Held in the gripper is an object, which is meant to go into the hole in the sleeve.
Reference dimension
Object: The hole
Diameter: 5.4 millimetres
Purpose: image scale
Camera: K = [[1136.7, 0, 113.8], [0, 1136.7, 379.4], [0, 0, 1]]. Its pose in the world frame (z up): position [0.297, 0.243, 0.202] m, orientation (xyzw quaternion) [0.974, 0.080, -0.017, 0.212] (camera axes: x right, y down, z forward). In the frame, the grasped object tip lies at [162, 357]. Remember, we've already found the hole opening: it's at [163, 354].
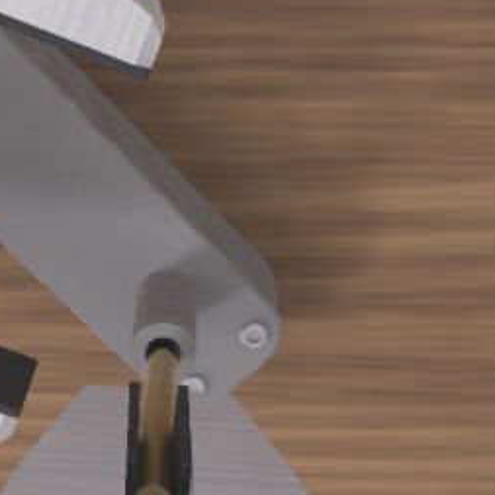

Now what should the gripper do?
It's lined up and straight, so push it straight in.

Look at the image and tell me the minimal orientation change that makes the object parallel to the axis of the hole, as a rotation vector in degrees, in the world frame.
[0, 0, 0]

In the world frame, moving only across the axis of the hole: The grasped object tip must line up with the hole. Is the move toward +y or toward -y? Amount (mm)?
0.0 mm

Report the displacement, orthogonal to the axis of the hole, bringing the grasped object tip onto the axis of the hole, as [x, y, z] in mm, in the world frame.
[0.0, 0.0, 0.0]
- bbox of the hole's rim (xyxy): [144, 337, 181, 371]
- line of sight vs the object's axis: 23.2°
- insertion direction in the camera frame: [0.07, -0.41, 0.91]
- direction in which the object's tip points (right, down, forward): [0.07, -0.41, 0.91]
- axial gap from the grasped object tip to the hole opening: 1.1 mm
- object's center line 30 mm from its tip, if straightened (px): [155, 454]
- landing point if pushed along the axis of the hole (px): [163, 354]
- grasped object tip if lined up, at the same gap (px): [162, 357]
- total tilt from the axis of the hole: 0.1°
